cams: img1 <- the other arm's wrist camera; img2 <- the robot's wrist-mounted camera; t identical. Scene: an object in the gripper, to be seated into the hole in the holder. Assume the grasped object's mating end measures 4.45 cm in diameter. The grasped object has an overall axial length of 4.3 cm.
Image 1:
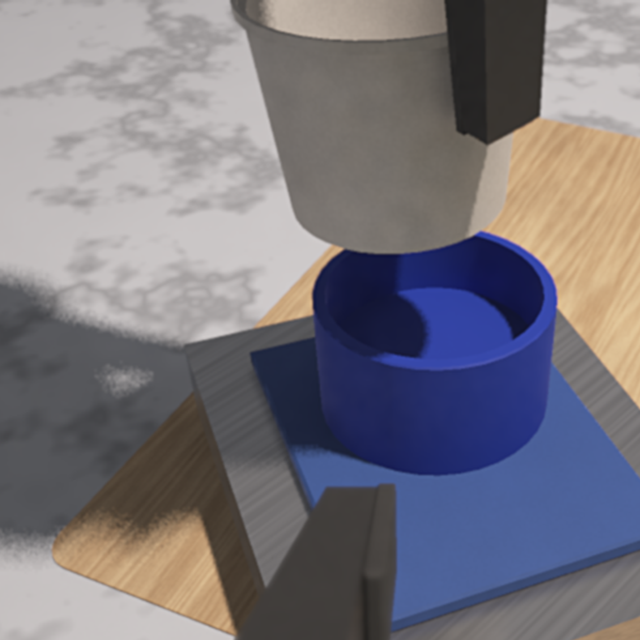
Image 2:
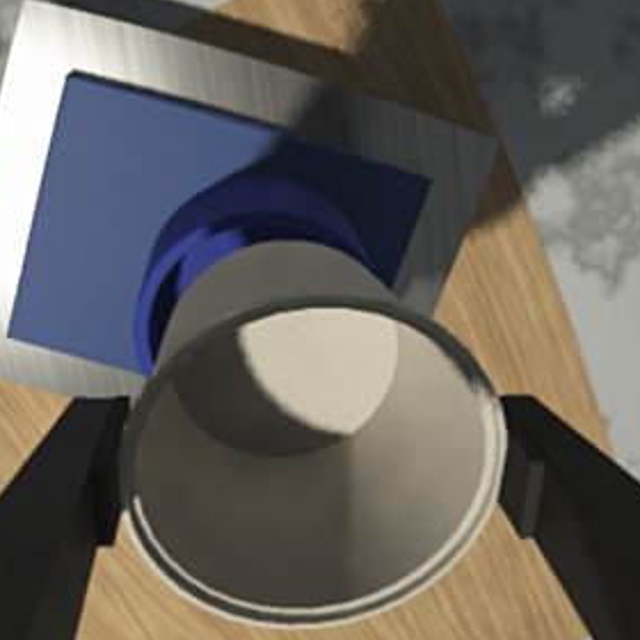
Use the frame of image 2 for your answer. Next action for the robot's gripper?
Swing the object's rear end 2.5° left, pivoting on its leading end. Shift the object 4 mm left and 7 mm away from the camera. Then slide it straight in.
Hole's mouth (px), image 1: (434, 289)
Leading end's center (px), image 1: (399, 195)
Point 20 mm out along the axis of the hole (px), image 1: (435, 213)
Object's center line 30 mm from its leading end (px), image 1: (389, 54)
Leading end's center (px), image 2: (284, 356)
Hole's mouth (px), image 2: (262, 335)
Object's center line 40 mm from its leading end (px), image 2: (314, 471)
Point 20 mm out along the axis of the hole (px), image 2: (266, 377)
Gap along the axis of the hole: 25 mm
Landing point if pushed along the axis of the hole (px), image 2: (276, 304)
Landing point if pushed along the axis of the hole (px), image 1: (401, 295)
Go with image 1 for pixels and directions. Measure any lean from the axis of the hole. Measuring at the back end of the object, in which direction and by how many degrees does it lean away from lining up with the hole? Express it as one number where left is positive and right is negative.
+2.4°
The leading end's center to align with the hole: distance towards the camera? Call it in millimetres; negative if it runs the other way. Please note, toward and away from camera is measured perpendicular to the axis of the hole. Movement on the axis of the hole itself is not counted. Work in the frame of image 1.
-2
